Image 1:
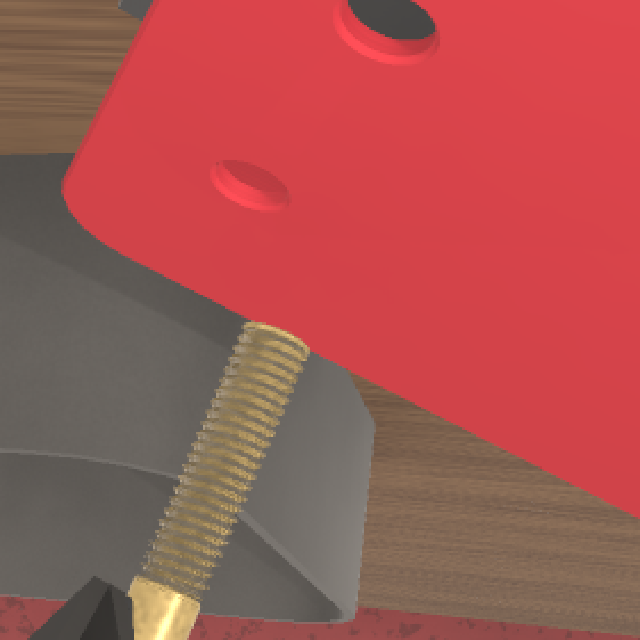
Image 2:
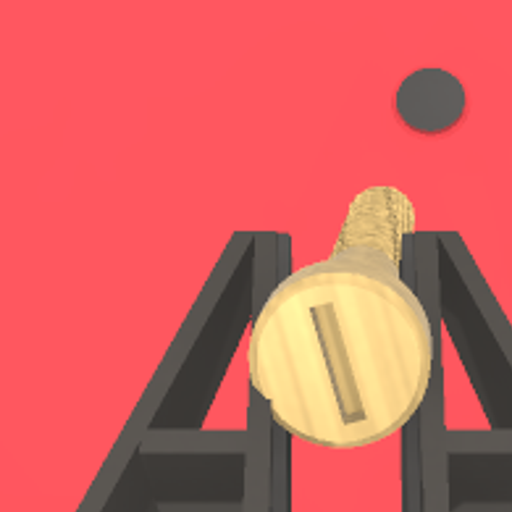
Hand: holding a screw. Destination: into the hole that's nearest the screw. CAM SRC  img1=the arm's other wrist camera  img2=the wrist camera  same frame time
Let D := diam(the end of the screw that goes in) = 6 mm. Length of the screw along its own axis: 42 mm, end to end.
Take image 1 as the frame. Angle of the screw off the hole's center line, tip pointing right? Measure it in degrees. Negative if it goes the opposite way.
0
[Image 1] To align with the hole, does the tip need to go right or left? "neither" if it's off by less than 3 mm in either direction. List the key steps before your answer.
Tip at (277, 336), hole at (249, 186)
Gap along the axis ≈ 13.4 mm
Pushed straight in, it lands at (335, 198)
Its miss has a component of 83.7 px right
Scale that way ≈ 11.78 px/mm
Offset = 83.7 / 11.78 = 7.1 mm
Final answer: Left
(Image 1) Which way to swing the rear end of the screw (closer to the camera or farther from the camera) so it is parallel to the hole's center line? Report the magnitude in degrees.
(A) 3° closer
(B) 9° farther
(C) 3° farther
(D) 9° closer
D
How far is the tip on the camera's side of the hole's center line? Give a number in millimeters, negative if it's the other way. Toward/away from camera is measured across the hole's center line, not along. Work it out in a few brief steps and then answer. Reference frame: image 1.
Image 1: tip at (277, 336), hole at (249, 186)
Image 2: tip at (381, 218), hole at (431, 102)
Let g be the gap along the axis, d the offset away from image 1's camera, and s the offset to the right in image 1
s ≈ 7.1 mm
In image 1 it looks 9.9 mm out along the axis: 0.88 g + 0.47 d - 0.02 s = 9.9
In image 2 it looks 9.6 mm out along the axis: 0.28 g - 0.9 d + 0.33 s = 9.6
Solving: g = 13.5 mm, d = -3.9 mm
Final answer: 3.9
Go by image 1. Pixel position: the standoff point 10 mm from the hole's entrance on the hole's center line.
(206, 285)
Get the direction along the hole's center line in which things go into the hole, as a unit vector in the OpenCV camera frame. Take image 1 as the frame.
[0.39, -0.89, 0.23]
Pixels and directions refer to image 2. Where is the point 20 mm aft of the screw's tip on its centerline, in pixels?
(364, 275)
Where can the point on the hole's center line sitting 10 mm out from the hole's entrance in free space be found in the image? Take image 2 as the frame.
(434, 134)
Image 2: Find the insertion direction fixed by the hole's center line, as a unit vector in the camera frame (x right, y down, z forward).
[0.03, -0.31, 0.95]
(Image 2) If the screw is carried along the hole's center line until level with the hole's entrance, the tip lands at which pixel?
(381, 169)
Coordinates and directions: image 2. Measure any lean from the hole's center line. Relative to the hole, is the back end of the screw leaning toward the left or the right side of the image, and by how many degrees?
Toward the left side, 3 degrees
